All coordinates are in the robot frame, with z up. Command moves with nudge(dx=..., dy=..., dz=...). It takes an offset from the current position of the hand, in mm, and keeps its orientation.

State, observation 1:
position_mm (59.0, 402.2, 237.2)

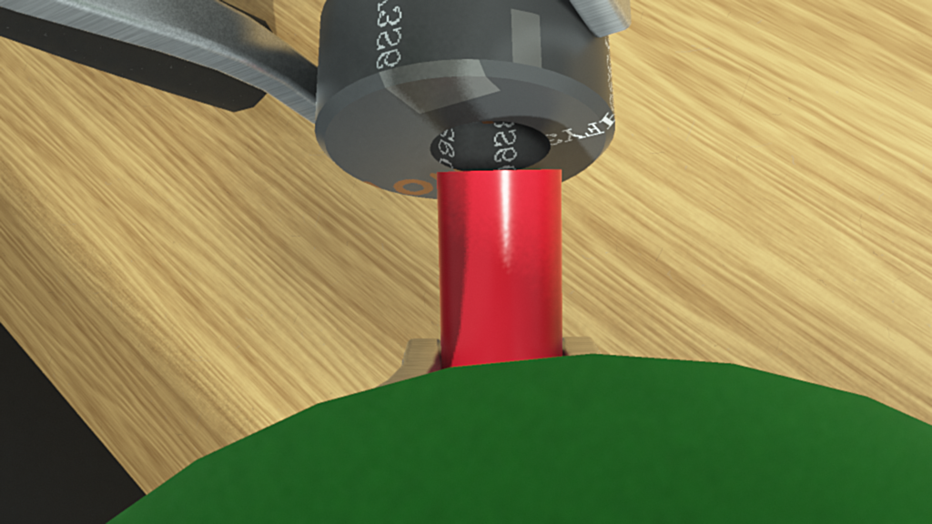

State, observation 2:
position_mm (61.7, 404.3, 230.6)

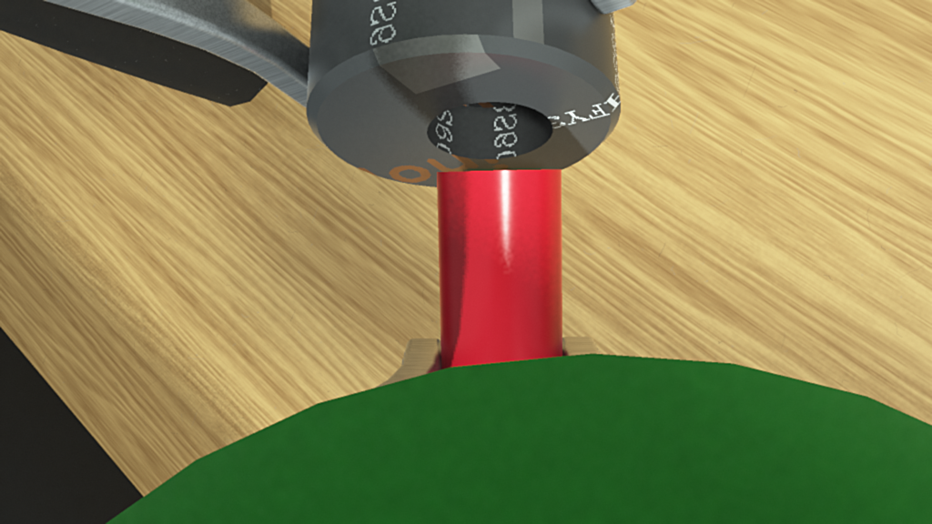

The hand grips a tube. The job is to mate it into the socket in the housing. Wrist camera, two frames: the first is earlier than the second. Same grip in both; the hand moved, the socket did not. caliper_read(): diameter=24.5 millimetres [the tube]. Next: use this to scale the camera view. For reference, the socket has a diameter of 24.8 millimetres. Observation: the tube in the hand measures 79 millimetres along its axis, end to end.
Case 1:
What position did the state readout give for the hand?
(61.7, 404.3, 230.6)
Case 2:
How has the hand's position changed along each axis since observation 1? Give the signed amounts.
(2.7, 2.1, -6.6)
